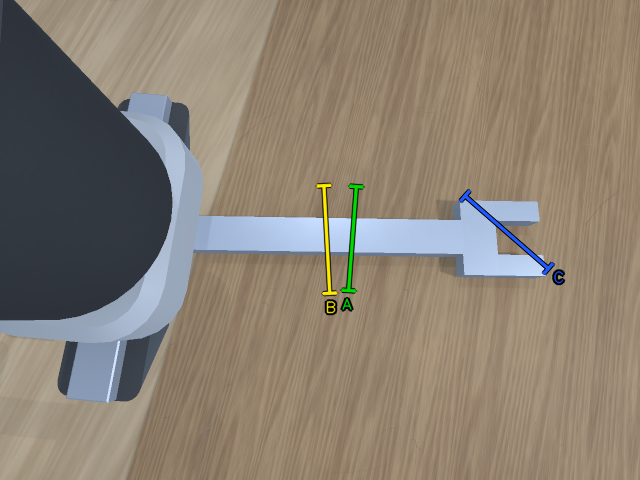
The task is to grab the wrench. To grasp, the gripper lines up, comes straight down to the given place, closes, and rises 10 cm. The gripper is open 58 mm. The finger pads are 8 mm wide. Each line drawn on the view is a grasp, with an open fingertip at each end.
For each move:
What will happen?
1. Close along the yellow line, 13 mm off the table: The fingers miss it, and close on air.
